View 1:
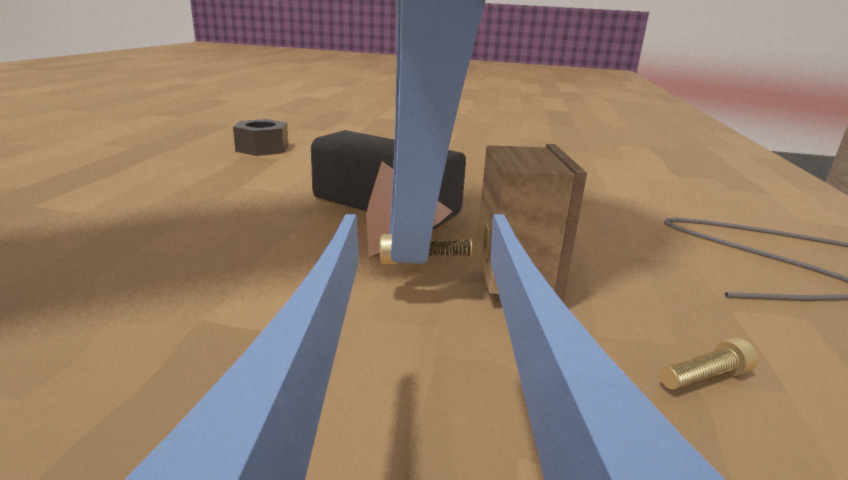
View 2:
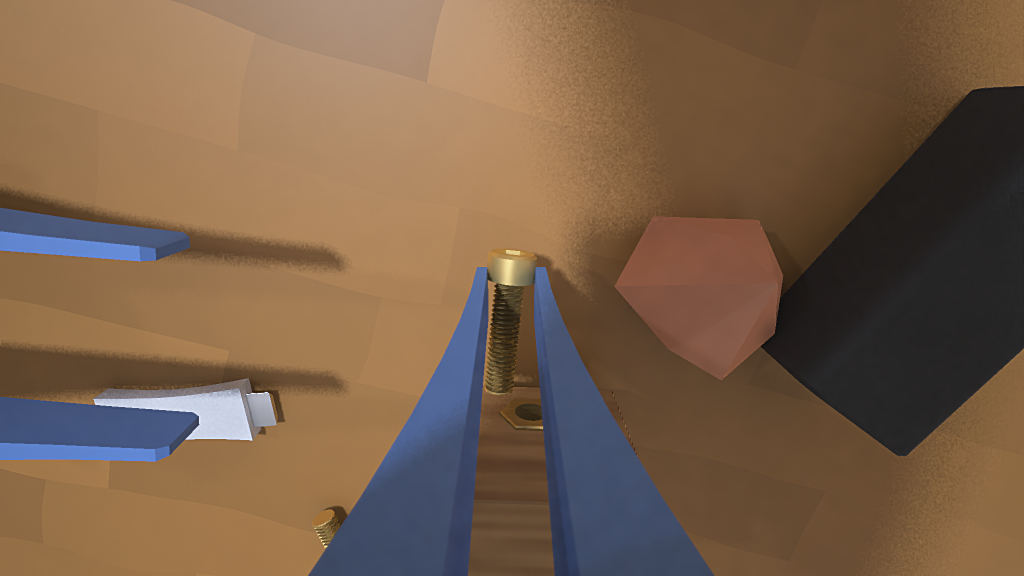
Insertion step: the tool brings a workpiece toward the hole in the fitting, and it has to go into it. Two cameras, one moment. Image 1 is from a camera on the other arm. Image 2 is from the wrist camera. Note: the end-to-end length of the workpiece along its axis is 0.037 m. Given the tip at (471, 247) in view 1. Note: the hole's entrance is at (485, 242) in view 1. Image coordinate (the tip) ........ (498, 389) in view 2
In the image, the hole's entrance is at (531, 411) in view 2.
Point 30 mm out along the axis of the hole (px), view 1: (415, 240)
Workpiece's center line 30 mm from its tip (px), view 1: (398, 248)
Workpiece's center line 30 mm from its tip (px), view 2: (510, 280)
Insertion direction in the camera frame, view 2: [-0.05, 0.95, 0.31]
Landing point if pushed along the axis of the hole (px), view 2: (497, 414)
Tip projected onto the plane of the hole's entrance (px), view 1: (489, 247)

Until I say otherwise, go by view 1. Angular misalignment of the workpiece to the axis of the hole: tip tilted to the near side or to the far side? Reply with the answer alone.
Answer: Near side

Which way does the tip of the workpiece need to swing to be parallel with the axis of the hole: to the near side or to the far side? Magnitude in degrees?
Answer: Far side, 5 deg

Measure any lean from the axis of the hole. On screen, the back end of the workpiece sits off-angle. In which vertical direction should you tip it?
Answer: Up

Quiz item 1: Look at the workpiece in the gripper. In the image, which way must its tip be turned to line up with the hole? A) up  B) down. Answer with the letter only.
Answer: B

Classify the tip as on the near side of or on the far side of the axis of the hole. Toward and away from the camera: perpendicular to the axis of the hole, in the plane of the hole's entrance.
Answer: Near side

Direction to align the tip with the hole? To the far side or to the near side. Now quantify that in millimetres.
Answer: Far side, 9.2 mm
